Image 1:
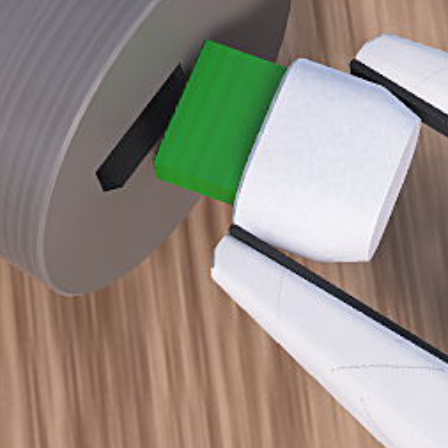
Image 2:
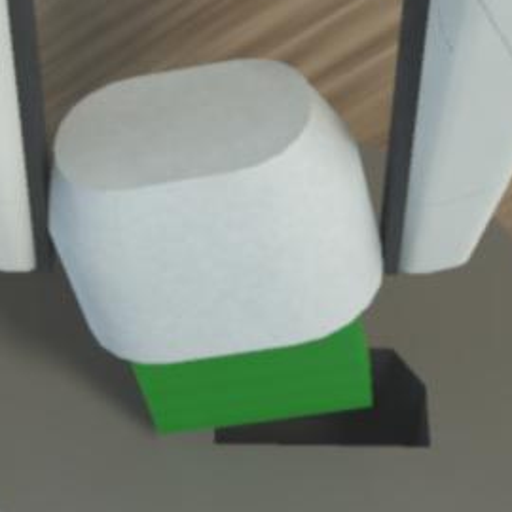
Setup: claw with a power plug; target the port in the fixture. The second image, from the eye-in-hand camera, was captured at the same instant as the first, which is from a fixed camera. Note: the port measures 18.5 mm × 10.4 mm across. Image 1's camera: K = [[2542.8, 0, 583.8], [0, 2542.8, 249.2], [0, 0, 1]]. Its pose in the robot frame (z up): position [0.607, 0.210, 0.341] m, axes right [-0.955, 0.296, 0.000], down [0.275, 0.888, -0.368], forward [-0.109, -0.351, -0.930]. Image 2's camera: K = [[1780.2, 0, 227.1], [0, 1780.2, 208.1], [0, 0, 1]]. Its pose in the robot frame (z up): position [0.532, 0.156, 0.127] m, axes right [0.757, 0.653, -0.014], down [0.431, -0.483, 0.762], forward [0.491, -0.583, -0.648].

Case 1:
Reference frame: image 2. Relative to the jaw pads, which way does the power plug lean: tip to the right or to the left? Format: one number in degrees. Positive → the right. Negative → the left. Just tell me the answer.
13
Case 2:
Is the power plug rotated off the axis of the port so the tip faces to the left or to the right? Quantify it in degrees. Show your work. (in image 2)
Tip at (265, 376)
20 mm back along its center line: (211, 214)
If it were straight, that would be at (271, 229)
The difference has a component of 60.9 px to the left
At about 12.75 px/mm, that's 60.9 / 12.75 = 4.8 mm
Its back end leans asin(4.8 / 20) = 14° that way, so its tip points to the right
So: Right, 14°
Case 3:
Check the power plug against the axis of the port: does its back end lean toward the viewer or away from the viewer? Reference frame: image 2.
Away
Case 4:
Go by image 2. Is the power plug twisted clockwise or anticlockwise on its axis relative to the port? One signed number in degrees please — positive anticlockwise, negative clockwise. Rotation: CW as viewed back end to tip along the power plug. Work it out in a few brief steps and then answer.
Across its tip, its midline runs from (163, 391) to (369, 361)
Matched to the port, that would run from (163, 390) to (369, 363)
So it's rolled about 1° anticlockwise
So: 1
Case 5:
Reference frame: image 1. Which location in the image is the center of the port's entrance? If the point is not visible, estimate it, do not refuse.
(144, 133)
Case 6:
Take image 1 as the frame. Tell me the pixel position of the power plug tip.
(181, 114)
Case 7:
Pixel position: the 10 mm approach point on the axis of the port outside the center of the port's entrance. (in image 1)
(207, 171)
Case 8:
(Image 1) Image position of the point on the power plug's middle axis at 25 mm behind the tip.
(360, 177)
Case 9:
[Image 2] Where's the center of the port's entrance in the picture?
(320, 395)
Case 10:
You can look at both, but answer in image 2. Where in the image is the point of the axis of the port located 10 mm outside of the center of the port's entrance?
(326, 326)
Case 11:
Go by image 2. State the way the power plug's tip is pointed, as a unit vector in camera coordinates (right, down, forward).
[0.23, 0.71, 0.67]
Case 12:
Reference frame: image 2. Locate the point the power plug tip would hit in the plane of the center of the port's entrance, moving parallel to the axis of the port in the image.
(264, 392)
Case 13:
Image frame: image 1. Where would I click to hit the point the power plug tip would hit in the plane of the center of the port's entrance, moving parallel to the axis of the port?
(166, 105)
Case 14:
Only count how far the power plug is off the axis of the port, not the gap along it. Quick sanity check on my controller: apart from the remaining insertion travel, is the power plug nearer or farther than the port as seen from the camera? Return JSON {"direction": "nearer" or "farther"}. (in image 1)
{"direction": "farther"}
